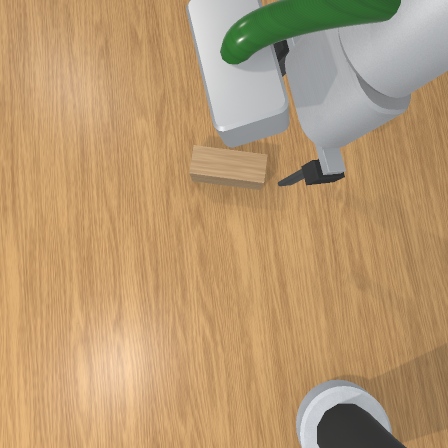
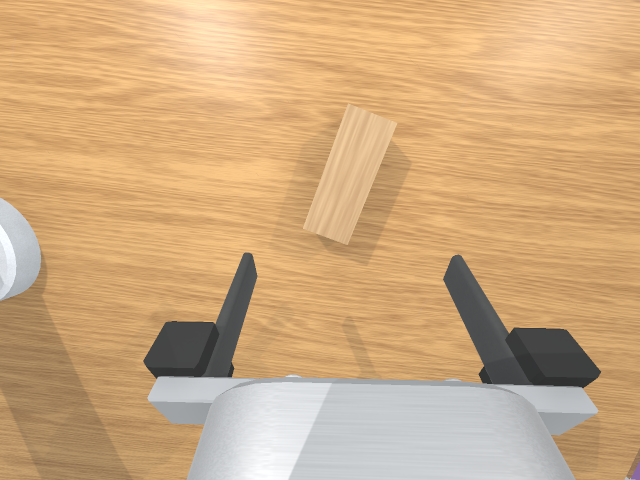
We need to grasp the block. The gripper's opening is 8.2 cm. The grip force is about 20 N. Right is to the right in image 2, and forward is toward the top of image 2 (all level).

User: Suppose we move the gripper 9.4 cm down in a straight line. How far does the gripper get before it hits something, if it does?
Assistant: About 8.5 cm
